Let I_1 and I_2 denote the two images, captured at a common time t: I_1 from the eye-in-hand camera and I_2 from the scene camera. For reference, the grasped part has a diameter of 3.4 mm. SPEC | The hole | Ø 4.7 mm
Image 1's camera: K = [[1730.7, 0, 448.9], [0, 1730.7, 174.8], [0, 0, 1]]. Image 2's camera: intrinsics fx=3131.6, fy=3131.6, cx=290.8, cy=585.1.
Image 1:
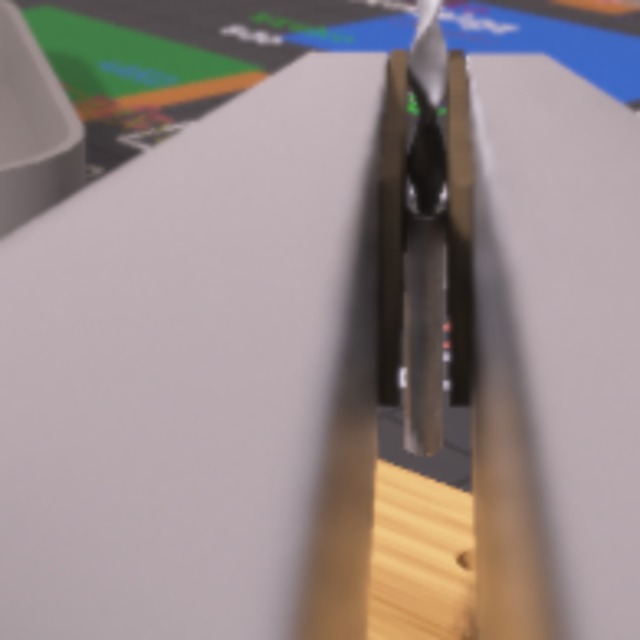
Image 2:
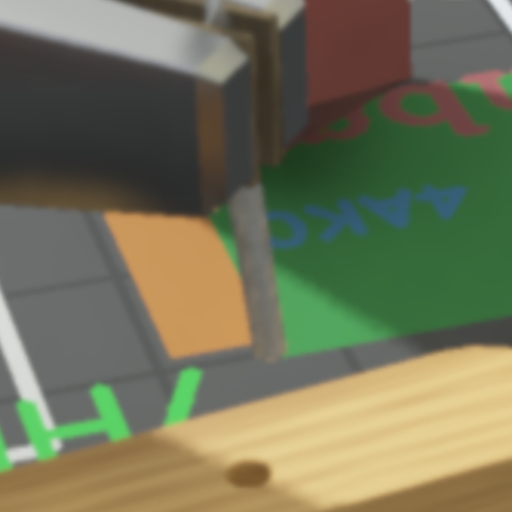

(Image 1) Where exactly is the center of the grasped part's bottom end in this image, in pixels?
(423, 448)

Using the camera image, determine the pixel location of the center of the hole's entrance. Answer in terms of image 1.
(482, 558)

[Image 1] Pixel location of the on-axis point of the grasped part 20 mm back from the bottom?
(425, 245)

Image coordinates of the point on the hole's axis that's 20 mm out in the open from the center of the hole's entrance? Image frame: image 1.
(487, 353)

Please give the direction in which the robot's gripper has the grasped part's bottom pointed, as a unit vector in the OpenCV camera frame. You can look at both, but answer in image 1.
[-0.01, 0.91, 0.41]

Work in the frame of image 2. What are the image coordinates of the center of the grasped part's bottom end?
(270, 353)

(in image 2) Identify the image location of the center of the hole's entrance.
(249, 472)

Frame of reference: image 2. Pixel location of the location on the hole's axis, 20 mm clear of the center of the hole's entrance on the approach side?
(241, 303)

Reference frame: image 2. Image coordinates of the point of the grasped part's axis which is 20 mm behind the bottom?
(241, 173)

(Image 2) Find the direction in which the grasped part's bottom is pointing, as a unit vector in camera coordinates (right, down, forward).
[0.13, 0.81, 0.56]

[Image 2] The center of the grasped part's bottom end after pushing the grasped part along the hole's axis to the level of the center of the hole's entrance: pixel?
(273, 444)

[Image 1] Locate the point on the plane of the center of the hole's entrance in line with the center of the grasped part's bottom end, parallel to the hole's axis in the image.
(422, 558)

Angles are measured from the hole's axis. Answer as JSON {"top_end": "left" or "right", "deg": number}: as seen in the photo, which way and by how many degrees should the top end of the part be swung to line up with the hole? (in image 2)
{"top_end": "right", "deg": 6}

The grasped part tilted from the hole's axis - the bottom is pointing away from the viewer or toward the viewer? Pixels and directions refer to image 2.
toward

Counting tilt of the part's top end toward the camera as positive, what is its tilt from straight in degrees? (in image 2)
-3°

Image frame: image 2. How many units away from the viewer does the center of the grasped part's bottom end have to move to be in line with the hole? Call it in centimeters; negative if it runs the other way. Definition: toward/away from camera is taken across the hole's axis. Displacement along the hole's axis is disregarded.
-0.48

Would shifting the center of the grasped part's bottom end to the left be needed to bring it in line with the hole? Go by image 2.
yes

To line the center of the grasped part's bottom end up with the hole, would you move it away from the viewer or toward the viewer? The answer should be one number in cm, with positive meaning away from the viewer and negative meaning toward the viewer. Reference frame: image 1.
0.02

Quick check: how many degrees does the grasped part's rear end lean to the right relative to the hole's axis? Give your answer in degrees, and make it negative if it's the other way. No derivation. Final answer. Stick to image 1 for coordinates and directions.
0
